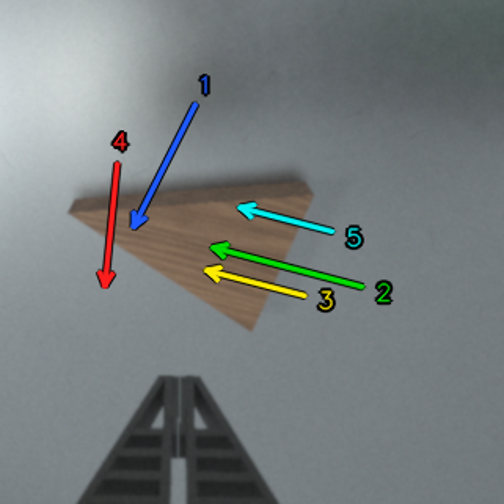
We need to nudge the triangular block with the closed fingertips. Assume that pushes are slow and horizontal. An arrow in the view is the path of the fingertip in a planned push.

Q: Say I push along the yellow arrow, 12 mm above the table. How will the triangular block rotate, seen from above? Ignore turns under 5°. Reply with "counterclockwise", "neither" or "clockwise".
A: clockwise
